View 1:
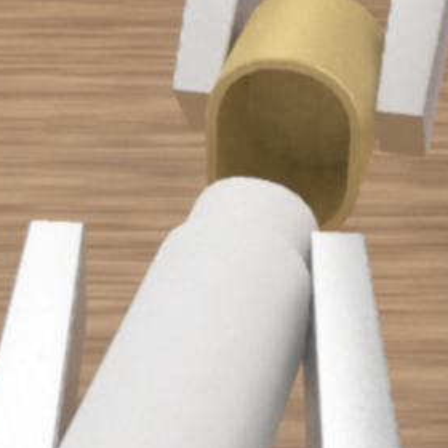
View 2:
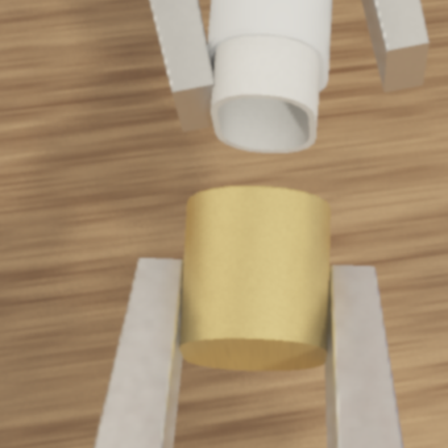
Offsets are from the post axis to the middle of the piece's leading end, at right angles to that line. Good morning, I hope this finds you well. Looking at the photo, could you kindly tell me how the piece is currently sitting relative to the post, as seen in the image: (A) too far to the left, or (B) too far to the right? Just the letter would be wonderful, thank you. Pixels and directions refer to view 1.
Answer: A
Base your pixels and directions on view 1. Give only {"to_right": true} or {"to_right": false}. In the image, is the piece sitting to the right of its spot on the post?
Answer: {"to_right": false}
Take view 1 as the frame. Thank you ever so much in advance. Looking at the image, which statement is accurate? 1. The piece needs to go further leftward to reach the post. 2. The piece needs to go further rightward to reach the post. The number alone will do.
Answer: 2
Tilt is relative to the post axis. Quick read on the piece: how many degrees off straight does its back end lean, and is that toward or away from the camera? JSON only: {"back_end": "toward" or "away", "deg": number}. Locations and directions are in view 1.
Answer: {"back_end": "away", "deg": 3.9}
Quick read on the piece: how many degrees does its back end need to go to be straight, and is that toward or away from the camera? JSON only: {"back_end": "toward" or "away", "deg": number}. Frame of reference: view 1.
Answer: {"back_end": "toward", "deg": 3.9}
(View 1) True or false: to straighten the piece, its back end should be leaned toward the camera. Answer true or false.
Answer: true
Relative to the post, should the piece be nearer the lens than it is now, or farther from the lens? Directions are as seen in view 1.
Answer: Farther
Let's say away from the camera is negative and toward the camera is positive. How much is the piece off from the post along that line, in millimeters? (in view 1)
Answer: +4 mm
